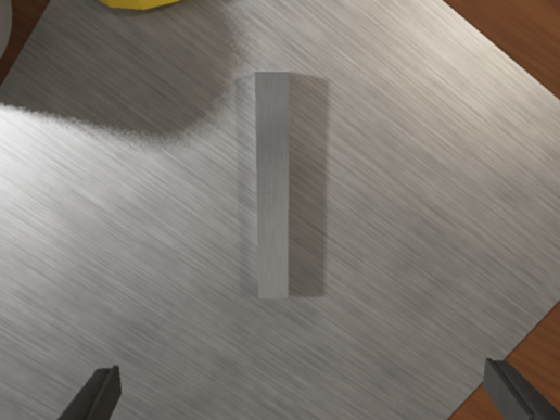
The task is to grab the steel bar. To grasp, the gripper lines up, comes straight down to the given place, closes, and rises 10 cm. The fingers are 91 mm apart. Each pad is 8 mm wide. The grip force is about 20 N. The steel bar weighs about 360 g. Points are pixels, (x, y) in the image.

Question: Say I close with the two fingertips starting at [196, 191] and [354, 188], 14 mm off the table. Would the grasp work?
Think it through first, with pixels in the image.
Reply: Way in: clear.
The fingers overlap it by 5 mm from their tips.
Width at the pads: 17 mm
Once gripped, the pads press on it head-on.
Weight: about 360 g
Center of mass: [272, 187], 1 mm horizontally from the middle of where it's gripped
The pads can hold that.
Answer: Yes.
